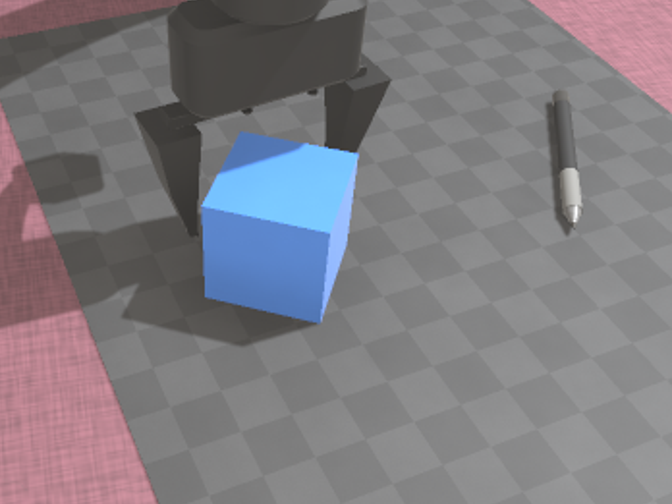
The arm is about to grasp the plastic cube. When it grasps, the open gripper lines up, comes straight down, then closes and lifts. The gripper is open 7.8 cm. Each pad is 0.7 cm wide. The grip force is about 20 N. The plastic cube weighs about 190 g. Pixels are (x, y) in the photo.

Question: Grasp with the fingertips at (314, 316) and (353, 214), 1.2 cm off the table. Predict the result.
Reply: It's held firmly, and lifts cleanly.
